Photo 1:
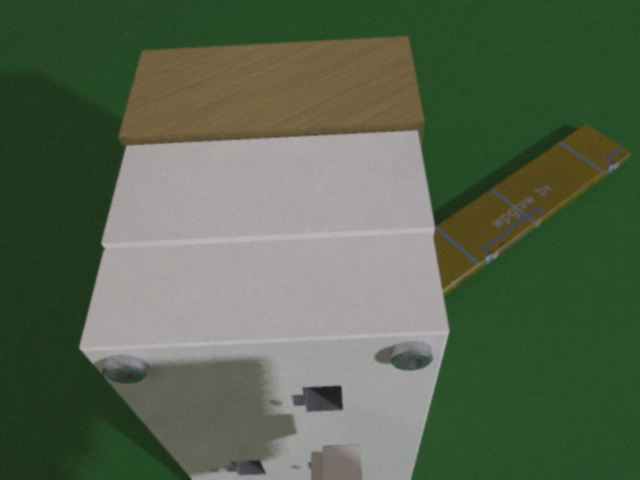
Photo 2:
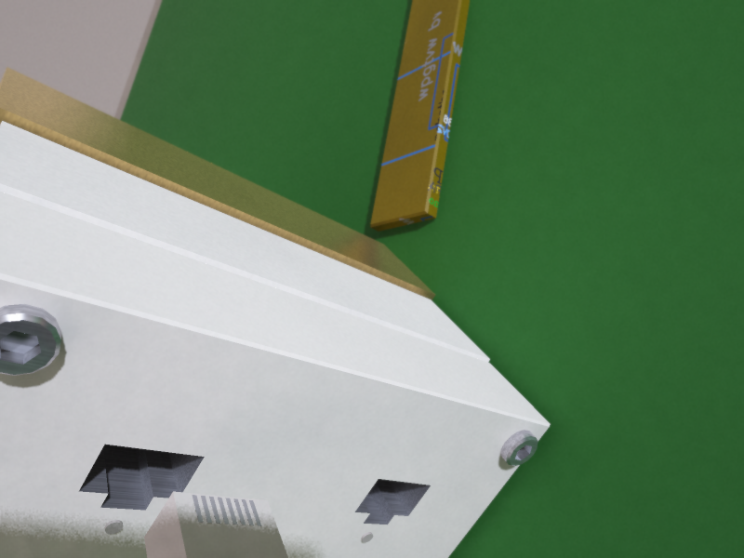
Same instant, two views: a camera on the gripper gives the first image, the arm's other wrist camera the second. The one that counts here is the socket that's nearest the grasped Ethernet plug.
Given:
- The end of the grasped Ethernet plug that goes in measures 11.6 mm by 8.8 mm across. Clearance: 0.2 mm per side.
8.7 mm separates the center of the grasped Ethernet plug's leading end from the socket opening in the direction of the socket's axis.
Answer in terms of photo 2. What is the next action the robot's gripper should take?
Move the grasped Ethernet plug 5.6 mm left. Then guide it straight in.
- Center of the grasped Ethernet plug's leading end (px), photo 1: (341, 454)
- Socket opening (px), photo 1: (323, 399)
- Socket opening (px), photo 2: (144, 473)
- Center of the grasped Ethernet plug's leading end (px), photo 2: (208, 516)
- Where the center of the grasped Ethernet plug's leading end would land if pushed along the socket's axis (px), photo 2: (193, 459)
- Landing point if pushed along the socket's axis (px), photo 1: (339, 408)
